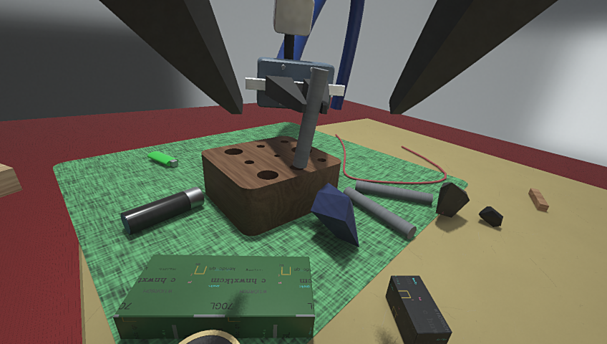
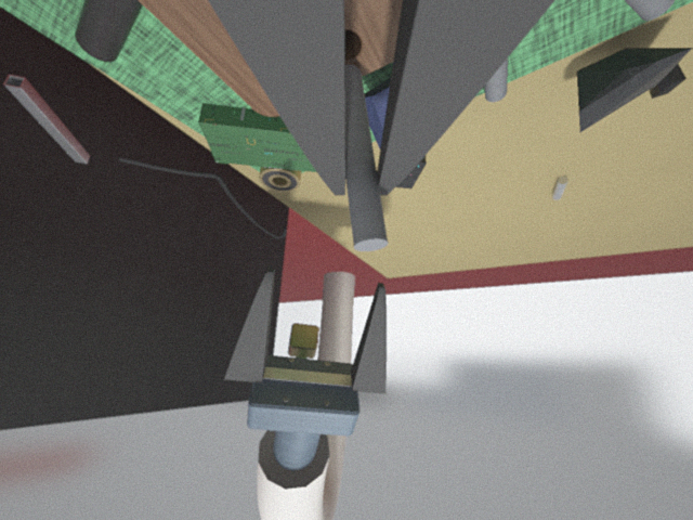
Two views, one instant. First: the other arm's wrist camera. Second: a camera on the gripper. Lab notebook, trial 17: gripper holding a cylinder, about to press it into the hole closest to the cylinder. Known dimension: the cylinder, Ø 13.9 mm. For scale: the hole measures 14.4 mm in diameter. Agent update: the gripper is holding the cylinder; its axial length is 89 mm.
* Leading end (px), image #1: (299, 165)
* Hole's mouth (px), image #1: (296, 166)
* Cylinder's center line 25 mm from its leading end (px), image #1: (304, 141)
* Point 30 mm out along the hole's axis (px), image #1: (298, 138)
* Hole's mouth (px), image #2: (346, 46)
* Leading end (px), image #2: (347, 77)
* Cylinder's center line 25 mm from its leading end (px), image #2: (353, 118)
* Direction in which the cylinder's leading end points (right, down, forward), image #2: [-0.11, -0.95, 0.30]
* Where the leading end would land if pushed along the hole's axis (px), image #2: (347, 68)
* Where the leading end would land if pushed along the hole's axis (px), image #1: (299, 171)

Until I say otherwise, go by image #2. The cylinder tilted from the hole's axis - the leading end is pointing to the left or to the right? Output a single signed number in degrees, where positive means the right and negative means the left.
-8

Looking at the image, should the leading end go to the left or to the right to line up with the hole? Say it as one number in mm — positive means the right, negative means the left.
-1.2

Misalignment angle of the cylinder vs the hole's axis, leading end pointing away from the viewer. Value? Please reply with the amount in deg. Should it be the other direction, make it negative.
-1

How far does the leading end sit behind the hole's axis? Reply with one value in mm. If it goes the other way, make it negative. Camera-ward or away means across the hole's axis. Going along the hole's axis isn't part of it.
+10.6

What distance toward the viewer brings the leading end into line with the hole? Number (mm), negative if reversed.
+10.6
